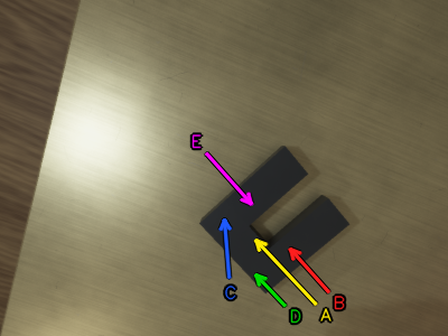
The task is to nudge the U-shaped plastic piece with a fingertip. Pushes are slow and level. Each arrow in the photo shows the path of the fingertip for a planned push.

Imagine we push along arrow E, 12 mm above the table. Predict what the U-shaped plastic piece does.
It slides along with almost no turn.
